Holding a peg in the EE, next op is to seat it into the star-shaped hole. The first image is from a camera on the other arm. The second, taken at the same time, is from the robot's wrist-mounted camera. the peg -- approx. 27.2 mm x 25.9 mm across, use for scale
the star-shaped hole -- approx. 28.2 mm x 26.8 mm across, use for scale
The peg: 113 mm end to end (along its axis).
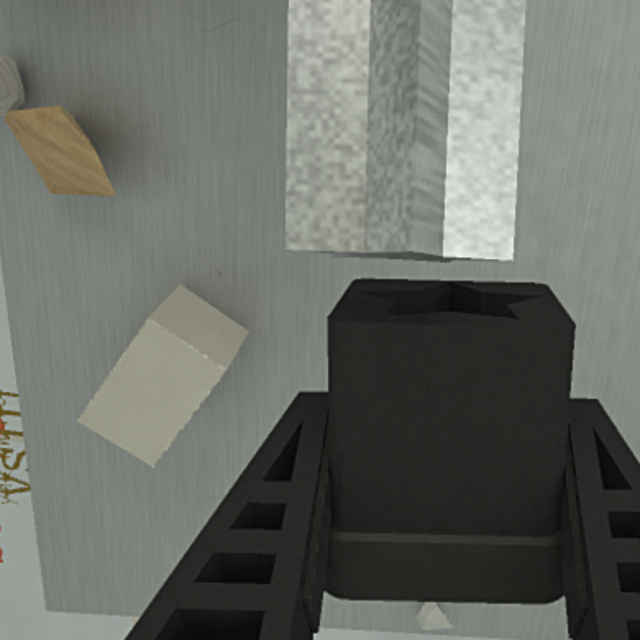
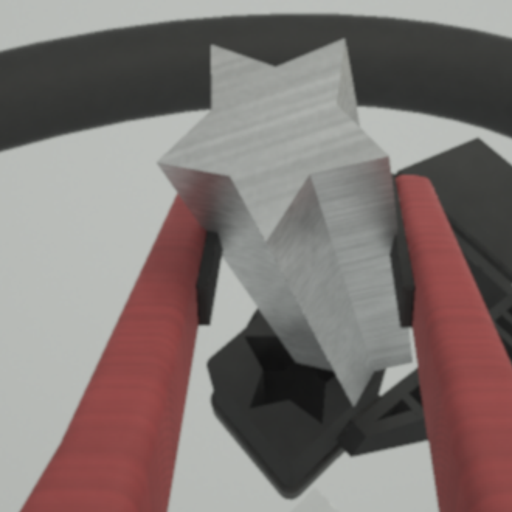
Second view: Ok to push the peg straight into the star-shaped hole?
No. Tilt the peg's back end 8 deg to the right and 7 deg away from the viewer, pivoting on its tip. Roll it 27 deg anticlockwise, as seen from its back end. Move the peg 13 mm to the left and 4 mm toward the viewer. Then slide it straight in.
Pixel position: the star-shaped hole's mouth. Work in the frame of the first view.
[450, 299]
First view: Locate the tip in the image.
[397, 256]
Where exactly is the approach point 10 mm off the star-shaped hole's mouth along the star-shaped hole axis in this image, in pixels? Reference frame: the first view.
[452, 228]
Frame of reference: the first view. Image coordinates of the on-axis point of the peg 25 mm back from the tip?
[404, 46]
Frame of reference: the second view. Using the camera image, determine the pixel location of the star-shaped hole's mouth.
[296, 366]
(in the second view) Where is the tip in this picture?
[354, 343]
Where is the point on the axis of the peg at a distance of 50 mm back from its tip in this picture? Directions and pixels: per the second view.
[331, 281]
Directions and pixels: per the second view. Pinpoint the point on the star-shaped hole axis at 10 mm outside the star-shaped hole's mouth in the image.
[296, 352]
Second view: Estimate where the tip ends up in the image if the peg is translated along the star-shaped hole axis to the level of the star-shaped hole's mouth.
[352, 353]
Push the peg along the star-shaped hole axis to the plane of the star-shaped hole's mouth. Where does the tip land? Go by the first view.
[397, 316]
